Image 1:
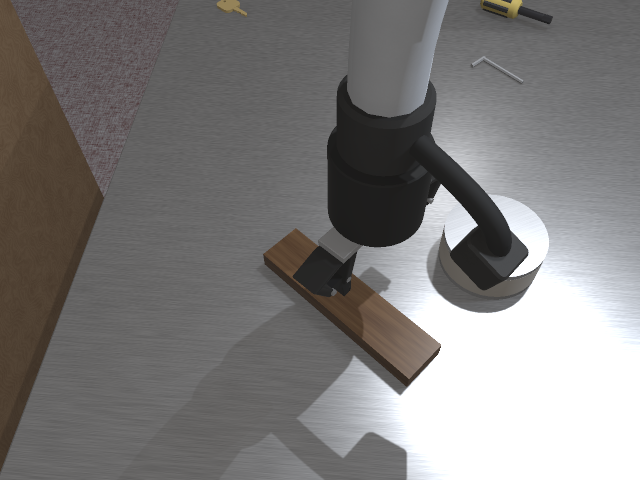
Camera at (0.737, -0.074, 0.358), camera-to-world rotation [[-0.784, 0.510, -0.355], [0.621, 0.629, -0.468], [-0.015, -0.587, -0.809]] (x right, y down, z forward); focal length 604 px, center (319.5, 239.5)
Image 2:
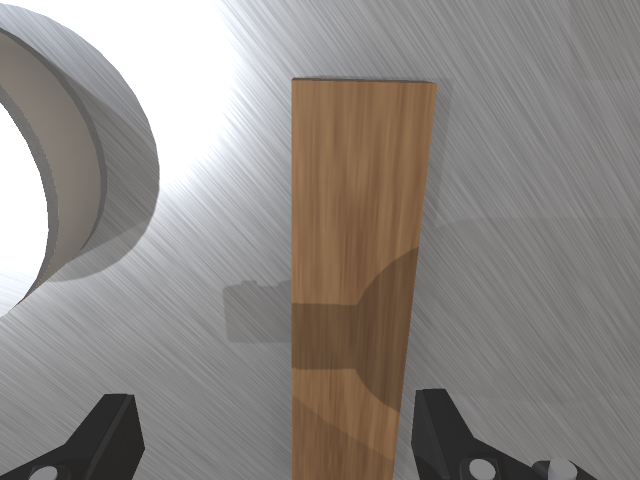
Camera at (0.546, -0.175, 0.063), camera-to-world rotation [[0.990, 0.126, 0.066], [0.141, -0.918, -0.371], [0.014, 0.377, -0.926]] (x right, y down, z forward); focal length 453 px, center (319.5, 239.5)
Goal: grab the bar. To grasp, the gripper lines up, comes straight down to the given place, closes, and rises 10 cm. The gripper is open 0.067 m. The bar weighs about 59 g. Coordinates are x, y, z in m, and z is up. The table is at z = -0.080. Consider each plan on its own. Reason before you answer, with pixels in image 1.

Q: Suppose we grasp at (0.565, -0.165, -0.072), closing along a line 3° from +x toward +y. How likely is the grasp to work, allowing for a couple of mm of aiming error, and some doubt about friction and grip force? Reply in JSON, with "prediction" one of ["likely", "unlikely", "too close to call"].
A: Open fingertips: (402, 413) and (463, 356)
Their height above the table: 0.008 m
Way in: clear.
Between the pads: nothing. They close 0.005 m to the side of it.
Answer: {"prediction": "unlikely"}

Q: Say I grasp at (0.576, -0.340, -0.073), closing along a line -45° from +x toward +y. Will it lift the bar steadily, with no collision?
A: Open fingertips: (245, 240) and (320, 247)
Their height above the table: 0.007 m
Way in: a finger hits the bar at (319, 250).
Answer: No.

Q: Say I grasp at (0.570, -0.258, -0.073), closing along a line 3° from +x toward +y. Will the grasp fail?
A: Open fingertips: (318, 328) and (378, 280)
Their height above the table: 0.007 m
Way in: clear.
The fingers overlap it by 0.009 m from their tips.
Width at the pads: 0.039 m
Once gripped, the pads press on it head-on.
Weight: about 59 g
Center of mass: (347, 301), 0.002 m horizontally from the middle of where it's gripped
The pads can hold that.
Answer: No.

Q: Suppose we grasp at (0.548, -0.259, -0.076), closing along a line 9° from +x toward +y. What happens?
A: Open fingertips: (341, 317) and (393, 266)
Their height above the table: 0.004 m
Way in: a finger hits the bar at (348, 317).
Answer: A finger hits the bar on the way in.
